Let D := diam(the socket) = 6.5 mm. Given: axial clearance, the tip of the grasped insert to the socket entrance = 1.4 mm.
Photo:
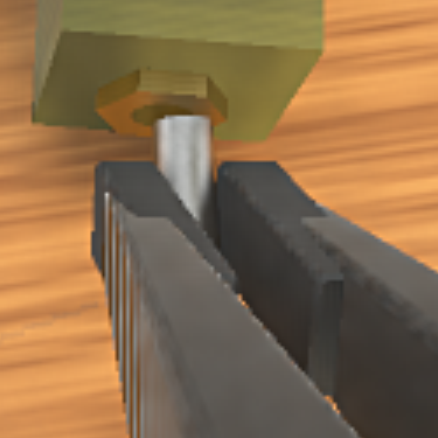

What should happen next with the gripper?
Swing the grasped insert's tail end 4 deg left and 5 deg toward the camera, pivoting on its tip. Shift the grasped insert 2.1 mm left and 0.9 mm away from the camera. Then guide it straight in.

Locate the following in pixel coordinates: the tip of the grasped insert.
[182, 125]

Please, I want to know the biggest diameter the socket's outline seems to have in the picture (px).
62 px

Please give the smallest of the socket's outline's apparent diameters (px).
24 px

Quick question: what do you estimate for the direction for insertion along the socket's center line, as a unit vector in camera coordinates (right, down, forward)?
[0.09, -0.94, 0.33]

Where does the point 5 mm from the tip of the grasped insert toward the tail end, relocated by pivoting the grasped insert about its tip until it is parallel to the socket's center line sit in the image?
[181, 169]

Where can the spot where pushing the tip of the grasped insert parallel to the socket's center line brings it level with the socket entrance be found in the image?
[182, 112]
